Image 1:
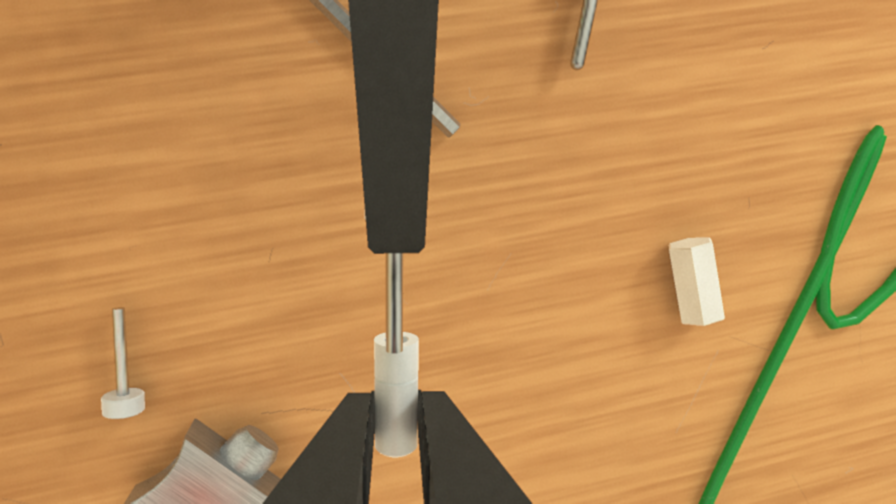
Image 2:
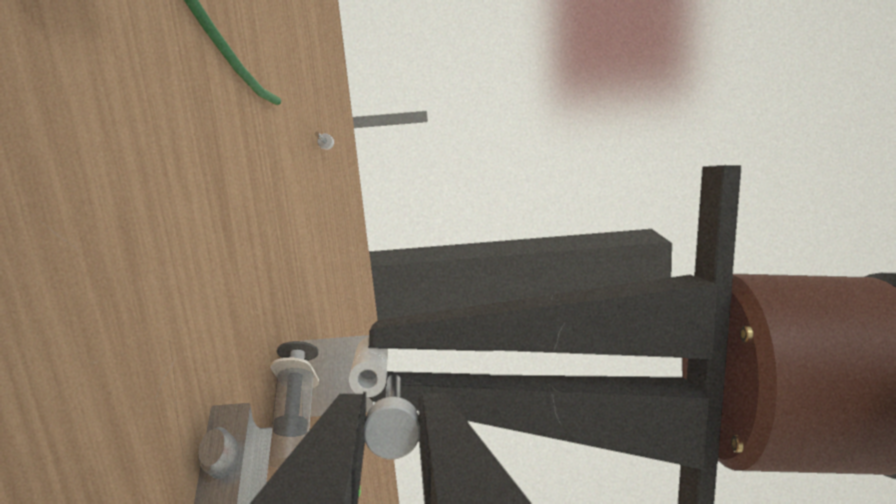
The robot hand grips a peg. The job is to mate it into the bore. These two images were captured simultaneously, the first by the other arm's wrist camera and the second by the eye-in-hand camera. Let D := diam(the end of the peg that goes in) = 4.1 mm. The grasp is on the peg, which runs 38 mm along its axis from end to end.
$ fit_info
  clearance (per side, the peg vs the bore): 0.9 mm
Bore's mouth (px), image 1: (396, 339)
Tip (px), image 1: (394, 350)
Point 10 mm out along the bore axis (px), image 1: (396, 300)
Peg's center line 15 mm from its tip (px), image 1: (394, 289)
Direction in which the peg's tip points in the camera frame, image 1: [-0.02, 0.98, 0.21]
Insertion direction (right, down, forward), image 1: [-0.02, 0.98, 0.21]
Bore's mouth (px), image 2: (367, 379)
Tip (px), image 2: (393, 381)
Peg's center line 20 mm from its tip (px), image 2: (393, 405)
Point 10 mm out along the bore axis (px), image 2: (365, 390)
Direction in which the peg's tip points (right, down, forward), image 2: [-0.08, -0.12, 0.99]
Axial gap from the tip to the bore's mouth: 0.1 mm
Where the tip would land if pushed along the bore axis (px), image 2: (393, 380)
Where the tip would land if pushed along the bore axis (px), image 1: (394, 350)
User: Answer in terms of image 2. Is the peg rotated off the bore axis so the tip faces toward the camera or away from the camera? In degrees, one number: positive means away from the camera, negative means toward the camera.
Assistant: 0
